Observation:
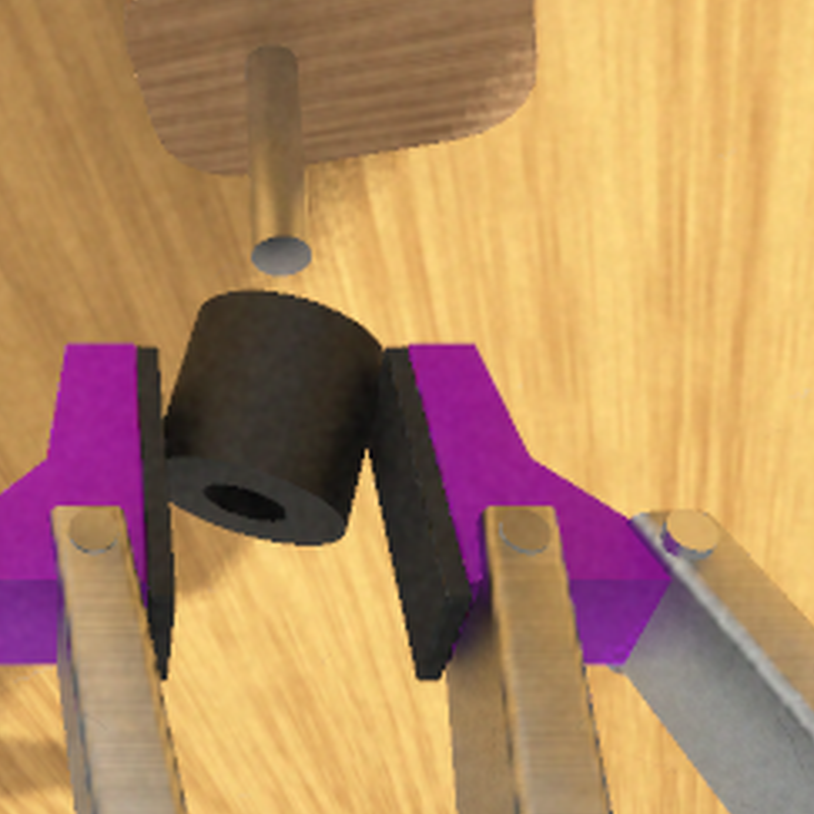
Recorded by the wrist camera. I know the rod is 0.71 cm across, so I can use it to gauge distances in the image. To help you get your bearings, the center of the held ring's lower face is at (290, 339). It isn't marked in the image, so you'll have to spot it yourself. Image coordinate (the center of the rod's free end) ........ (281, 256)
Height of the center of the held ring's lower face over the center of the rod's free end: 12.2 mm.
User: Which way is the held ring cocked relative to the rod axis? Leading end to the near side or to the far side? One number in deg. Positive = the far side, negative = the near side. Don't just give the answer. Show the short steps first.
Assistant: If it were straight, the held ring would be seen about 51° from end-on
It's seen about 64° from end-on
Its rear end leans 64 - 51 = 13° to the far side, so its leading end points to the near side
=> -13
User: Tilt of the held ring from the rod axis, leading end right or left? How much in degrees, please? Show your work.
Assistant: Leading end at (290, 339)
20 mm back along its center line: (245, 502)
If it were straight, that would be at (299, 490)
The difference has a component of 56.0 px left
At about 9.67 px/mm, that's 56.0 / 9.67 = 5.8 mm
Its rear end leans asin(5.8 / 20) = 17° that way, so its leading end points right
=> 17° right
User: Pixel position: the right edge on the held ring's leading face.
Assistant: (387, 360)
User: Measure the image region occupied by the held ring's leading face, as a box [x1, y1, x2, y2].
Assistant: [198, 288, 387, 385]
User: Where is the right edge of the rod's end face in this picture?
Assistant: (311, 254)
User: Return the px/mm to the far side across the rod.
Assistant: 5.7
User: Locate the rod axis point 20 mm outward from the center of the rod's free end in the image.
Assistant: (289, 391)
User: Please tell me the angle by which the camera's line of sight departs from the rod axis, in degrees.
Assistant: 47
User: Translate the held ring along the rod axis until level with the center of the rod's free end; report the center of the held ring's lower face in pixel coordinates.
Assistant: (286, 259)
